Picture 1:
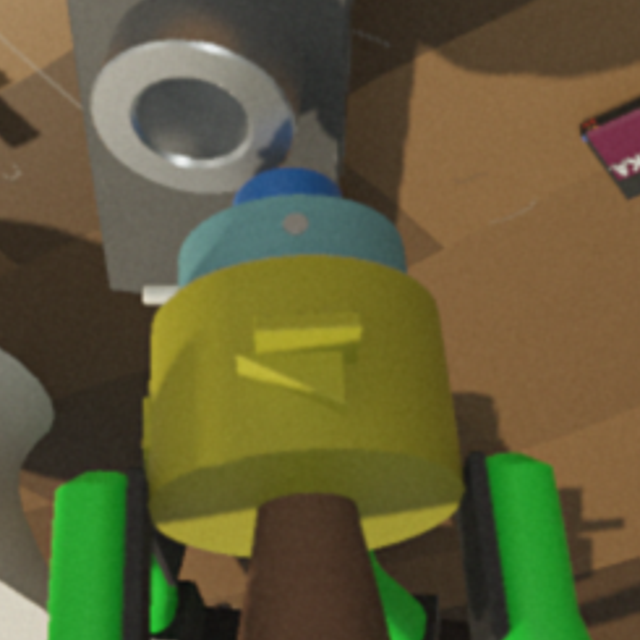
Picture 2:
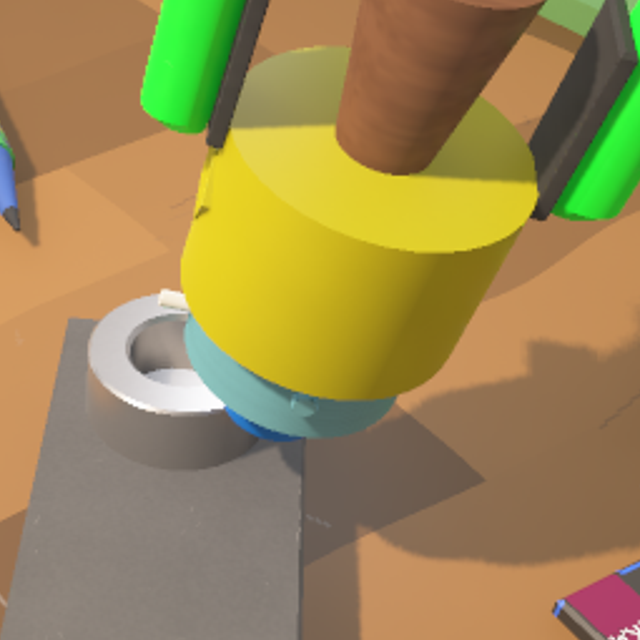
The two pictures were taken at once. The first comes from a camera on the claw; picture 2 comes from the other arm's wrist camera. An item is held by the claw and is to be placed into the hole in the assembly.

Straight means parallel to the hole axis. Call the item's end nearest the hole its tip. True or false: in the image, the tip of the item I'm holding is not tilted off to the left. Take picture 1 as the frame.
False
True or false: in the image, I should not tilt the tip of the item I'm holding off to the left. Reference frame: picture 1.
True
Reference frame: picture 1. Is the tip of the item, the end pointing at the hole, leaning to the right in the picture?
No
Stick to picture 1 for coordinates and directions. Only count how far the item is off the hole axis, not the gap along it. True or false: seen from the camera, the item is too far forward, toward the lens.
False
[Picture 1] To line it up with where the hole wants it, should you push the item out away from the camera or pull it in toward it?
Pull in
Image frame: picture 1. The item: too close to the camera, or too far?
Too far
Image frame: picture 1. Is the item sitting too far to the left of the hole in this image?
No
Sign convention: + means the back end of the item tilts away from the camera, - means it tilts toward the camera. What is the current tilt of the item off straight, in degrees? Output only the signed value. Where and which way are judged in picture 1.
+3.6
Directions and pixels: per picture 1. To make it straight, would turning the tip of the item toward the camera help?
No
